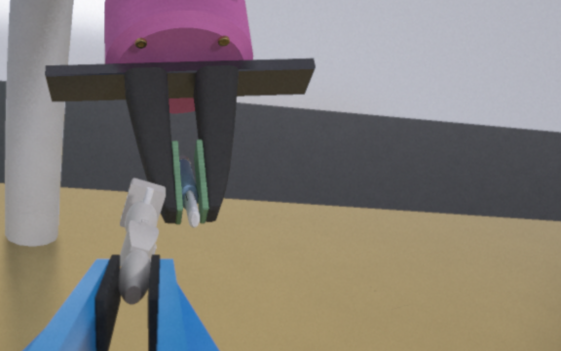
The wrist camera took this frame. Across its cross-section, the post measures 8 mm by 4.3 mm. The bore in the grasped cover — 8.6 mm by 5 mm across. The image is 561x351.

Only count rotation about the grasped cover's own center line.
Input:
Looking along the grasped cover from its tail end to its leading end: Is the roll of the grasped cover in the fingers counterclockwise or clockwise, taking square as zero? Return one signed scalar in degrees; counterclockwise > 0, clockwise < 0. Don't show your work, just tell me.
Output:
-17
